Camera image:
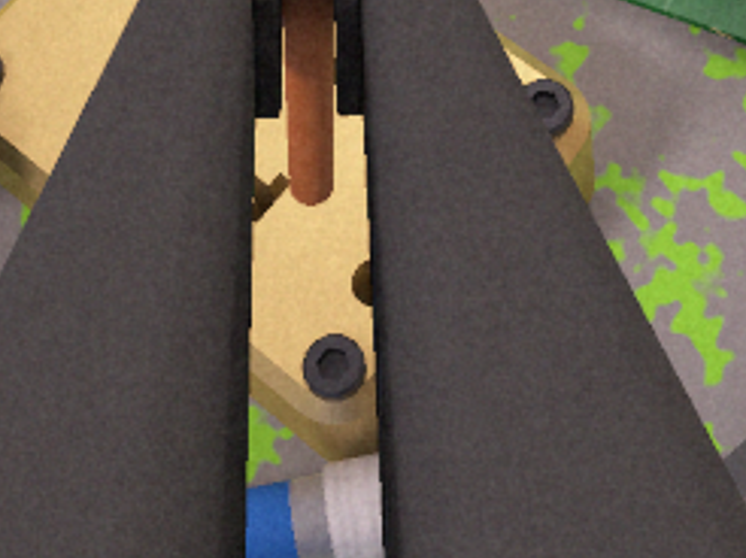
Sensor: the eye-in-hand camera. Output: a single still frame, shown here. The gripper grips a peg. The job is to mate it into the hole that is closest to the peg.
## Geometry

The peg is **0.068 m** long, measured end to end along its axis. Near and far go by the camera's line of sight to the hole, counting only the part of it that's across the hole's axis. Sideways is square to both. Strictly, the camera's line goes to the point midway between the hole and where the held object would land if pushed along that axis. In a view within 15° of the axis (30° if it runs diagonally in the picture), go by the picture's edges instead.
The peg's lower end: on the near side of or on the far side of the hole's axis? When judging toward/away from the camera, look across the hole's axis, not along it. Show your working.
Leading end at (311, 186), hole at (375, 282)
Gap along the axis ≈ 19.6 mm
Pushed straight in, it lands at (336, 252)
Its miss has a component of 42.3 px to the far side
Scale that way ≈ 8.6 px/mm
Offset = 42.3 / 8.6 = 4.9 mm
=> Far side
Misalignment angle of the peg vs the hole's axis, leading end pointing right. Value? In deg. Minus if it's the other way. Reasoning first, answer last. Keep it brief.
Leading end at (311, 186)
30 mm back along its center line: (308, 48)
If it were straight, that would be at (265, 62)
The difference has a component of 45.9 px right
At about 10.88 px/mm, that's 45.9 / 10.88 = 4.2 mm
Its tail end leans asin(4.2 / 30) = 8° that way, so its leading end points left
=> -8
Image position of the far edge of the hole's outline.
(367, 259)
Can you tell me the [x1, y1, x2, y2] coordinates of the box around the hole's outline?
[351, 258, 400, 307]
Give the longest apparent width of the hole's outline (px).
51 px
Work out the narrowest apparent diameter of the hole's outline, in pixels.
48 px
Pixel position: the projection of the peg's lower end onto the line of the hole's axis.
(353, 217)
